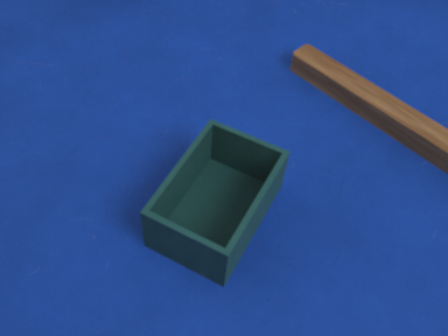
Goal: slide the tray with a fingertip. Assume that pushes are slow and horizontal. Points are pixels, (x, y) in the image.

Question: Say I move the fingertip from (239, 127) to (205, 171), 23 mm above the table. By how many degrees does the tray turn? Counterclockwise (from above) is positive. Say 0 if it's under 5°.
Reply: 24
